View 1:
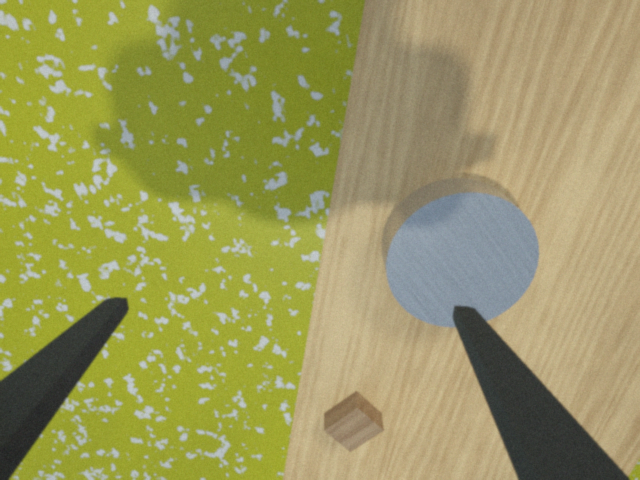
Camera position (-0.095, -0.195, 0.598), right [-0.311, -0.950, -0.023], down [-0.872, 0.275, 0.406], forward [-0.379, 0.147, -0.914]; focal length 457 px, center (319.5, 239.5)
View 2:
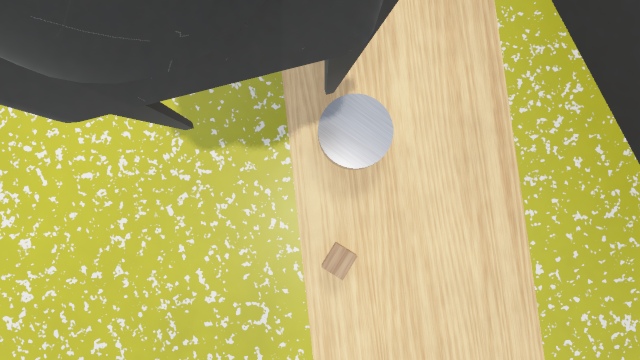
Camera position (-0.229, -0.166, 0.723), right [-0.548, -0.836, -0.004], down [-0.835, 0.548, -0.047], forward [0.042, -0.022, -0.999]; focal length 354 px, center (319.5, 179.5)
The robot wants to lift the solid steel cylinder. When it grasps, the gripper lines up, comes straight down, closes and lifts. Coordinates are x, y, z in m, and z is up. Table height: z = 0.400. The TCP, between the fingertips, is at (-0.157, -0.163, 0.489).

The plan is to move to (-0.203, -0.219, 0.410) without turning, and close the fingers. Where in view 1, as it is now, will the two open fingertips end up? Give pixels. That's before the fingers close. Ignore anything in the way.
(353, 263) and (553, 267)

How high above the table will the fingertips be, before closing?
0.010 m

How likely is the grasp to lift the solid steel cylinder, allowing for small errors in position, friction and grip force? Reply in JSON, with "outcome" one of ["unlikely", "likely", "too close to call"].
{"outcome": "likely"}
